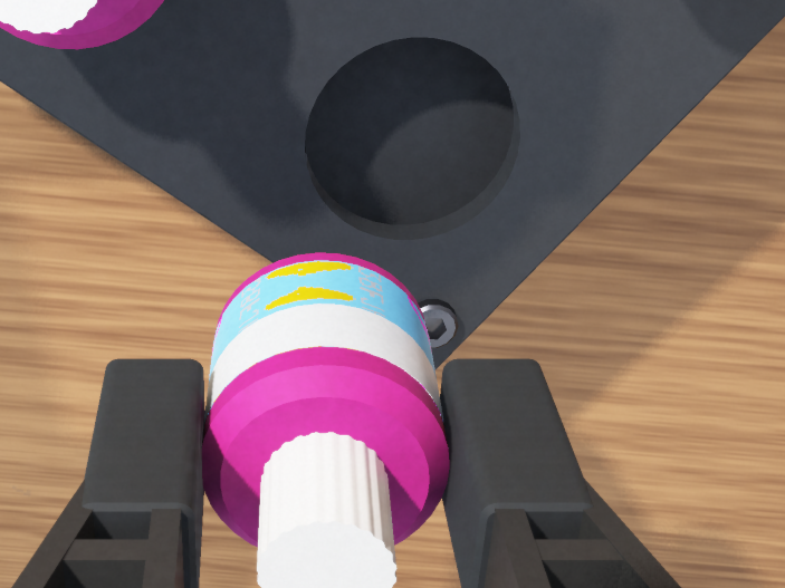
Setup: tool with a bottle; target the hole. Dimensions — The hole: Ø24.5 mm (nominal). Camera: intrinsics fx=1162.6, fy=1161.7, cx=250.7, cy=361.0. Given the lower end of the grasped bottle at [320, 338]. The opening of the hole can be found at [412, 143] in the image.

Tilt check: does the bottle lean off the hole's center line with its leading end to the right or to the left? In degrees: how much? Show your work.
Leading end at [320, 338]
30 mm back along its center line: [325, 516]
If it were straight, that would be at [334, 516]
The difference has a component of 8.9 px to the left
At about 11.43 px/mm, that's 8.9 / 11.43 = 0.8 mm
Its rear end leans asin(0.8 / 30) = 2° that way, so its leading end points to the right
Answer: right, 2 degrees
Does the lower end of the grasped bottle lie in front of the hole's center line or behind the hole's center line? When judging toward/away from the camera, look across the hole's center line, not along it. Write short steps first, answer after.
Leading end at [320, 338], hole at [412, 143]
Gap along the axis ≈ 16.7 mm
Pushed straight in, it lands at [315, 266]
Its miss has a component of 104.1 px away from the viewer
Scale that way ≈ 7.73 px/mm
Offset = 104.1 / 7.73 = 13.5 mm
Answer: behind
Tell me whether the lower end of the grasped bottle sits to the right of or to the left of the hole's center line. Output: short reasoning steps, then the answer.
Leading end at [320, 338], hole at [412, 143]
Gap along the axis ≈ 16.7 mm
Pushed straight in, it lands at [315, 266]
Its miss has a component of 115.1 px to the left
Scale that way ≈ 8.56 px/mm
Offset = 115.1 / 8.56 = 13.4 mm
Answer: left
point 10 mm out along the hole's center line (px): [421, 179]
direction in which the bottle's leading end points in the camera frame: [0.04, -0.54, 0.84]
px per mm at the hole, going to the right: 8.9
